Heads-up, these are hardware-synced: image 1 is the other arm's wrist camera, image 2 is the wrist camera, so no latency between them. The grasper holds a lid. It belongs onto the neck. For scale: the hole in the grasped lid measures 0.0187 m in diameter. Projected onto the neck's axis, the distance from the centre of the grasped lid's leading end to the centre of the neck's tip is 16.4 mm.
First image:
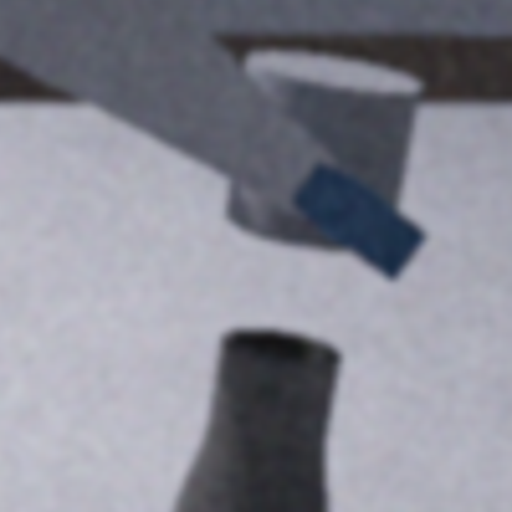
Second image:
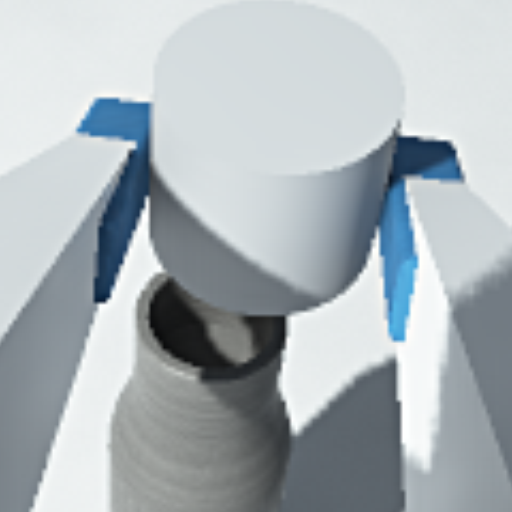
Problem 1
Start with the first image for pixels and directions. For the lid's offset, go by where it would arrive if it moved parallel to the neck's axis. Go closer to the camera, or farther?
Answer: Farther.
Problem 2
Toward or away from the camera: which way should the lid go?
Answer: Away from the camera
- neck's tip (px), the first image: (281, 344)
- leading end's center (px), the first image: (307, 231)
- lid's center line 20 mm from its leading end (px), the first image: (334, 75)
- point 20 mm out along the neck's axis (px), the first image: (306, 197)
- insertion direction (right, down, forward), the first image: [-0.15, 0.88, 0.45]
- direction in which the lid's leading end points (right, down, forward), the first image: [-0.15, 0.88, 0.45]
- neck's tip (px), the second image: (211, 316)
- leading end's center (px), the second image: (260, 227)
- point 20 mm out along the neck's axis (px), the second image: (223, 197)
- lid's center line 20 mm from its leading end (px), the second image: (279, 84)
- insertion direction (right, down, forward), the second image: [-0.07, 0.76, 0.64]
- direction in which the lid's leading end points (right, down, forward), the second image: [-0.07, 0.76, 0.64]
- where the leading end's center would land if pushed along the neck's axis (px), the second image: (248, 322)
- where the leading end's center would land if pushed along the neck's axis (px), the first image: (287, 352)
